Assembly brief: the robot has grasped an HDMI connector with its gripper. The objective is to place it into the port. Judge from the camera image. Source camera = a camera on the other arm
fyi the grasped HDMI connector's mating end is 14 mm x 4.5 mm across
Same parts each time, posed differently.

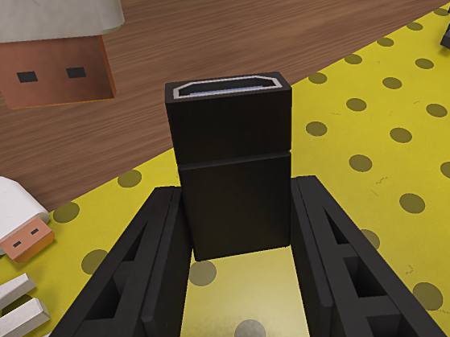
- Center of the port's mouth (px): (226, 85)

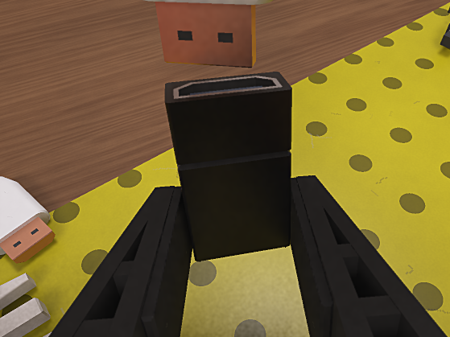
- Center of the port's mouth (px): (226, 85)

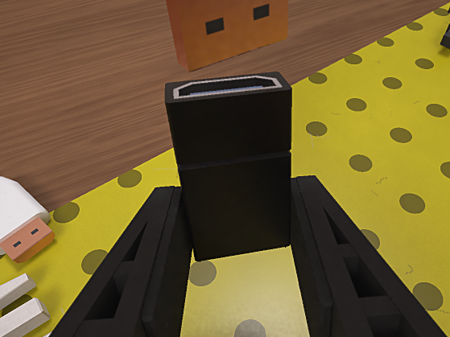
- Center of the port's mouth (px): (226, 85)

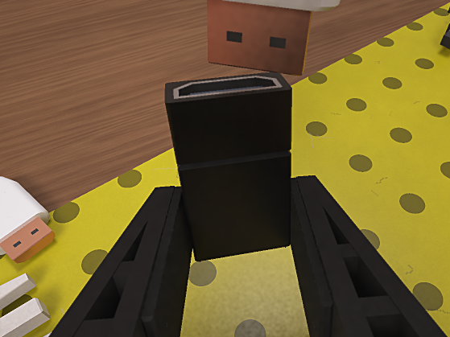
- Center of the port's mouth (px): (226, 85)

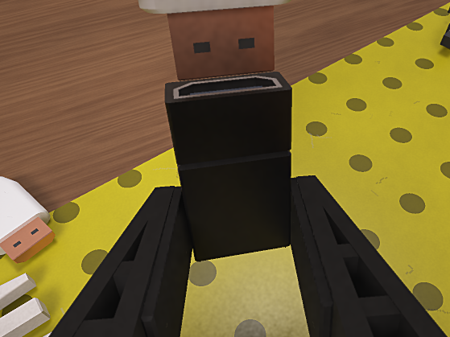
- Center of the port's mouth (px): (226, 85)

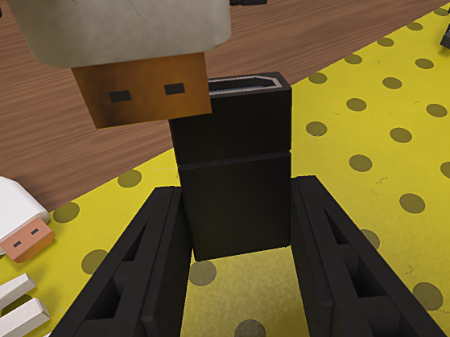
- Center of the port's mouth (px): (226, 85)

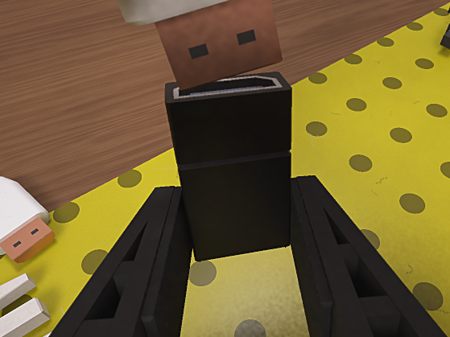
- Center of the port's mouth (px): (226, 85)

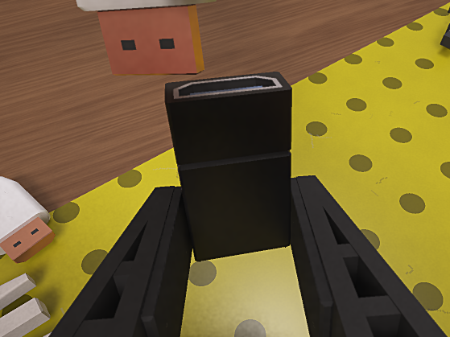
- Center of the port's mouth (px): (226, 85)
